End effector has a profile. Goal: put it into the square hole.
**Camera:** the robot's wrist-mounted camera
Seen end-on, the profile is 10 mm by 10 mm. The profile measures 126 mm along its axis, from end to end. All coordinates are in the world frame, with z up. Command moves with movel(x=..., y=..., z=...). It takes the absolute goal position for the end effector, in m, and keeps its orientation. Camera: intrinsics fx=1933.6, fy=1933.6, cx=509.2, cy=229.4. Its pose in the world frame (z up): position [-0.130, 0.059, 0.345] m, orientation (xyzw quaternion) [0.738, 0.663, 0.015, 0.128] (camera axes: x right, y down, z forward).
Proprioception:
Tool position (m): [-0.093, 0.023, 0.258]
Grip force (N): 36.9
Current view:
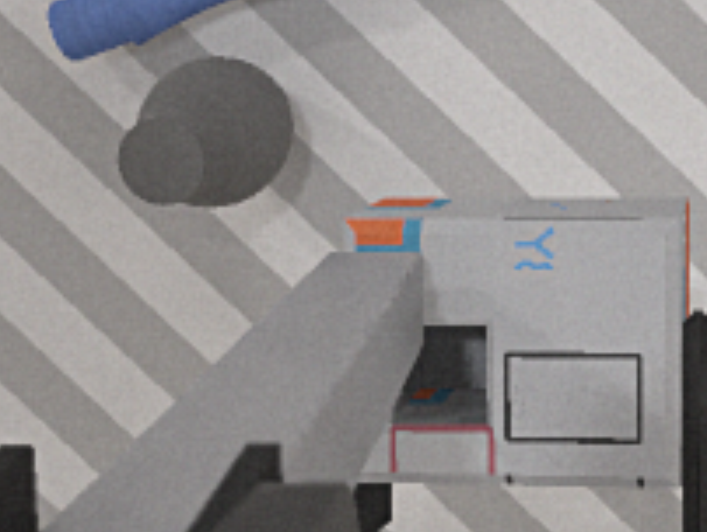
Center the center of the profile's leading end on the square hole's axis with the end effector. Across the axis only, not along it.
movel(x=-0.084, y=0.027, z=0.259)

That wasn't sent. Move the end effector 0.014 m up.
movel(x=-0.093, y=0.023, z=0.272)
